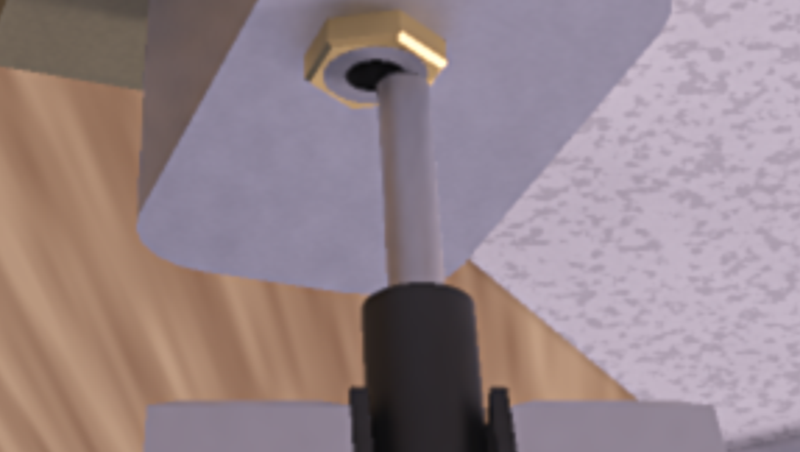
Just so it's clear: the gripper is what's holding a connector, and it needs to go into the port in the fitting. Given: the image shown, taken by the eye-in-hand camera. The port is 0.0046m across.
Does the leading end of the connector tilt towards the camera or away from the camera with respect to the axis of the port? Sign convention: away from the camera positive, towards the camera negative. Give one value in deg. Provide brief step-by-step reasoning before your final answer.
If it were straight, the connector would be seen about 58° from end-on
It's seen about 58° from end-on
Its tail end leans 58 - 58 = 0°
=> 0
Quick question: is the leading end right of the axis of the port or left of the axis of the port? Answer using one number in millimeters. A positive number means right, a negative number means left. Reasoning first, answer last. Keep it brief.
Leading end at (402, 81), port at (375, 75)
Gap along the axis ≈ 0.2 mm
Pushed straight in, it lands at (402, 79)
Its miss has a component of 26.9 px right
Scale that way ≈ 13.23 px/mm
Offset = 26.9 / 13.23 = 2.0 mm
=> 2.0
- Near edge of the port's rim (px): (374, 58)
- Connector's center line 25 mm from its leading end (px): (424, 410)
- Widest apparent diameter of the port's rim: 61 px
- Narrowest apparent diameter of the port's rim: 33 px
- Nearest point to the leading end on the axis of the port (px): (375, 77)
